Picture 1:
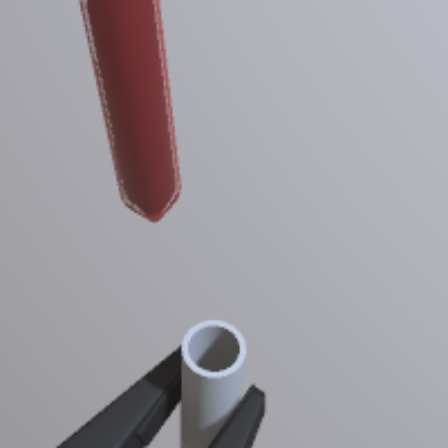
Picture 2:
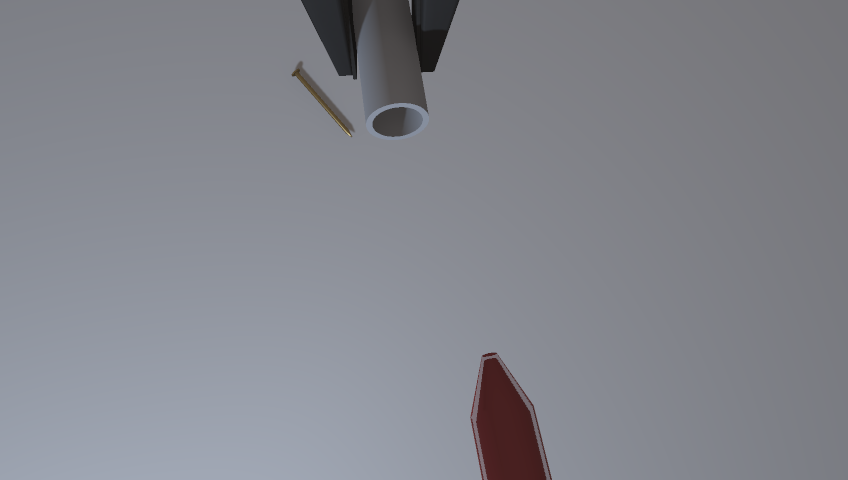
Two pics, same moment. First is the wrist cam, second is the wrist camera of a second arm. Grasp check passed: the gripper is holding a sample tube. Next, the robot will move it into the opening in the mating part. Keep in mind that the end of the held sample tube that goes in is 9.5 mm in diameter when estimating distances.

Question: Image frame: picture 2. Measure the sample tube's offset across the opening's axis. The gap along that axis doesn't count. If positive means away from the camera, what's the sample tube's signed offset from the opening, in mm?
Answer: -6.4 mm
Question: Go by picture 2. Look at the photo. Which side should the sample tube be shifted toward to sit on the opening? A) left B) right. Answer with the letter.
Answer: A
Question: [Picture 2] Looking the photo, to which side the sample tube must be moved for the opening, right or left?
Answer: Left
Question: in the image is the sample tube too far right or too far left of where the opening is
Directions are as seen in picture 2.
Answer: too far right
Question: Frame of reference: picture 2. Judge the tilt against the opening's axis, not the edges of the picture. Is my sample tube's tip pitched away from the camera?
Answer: Yes.
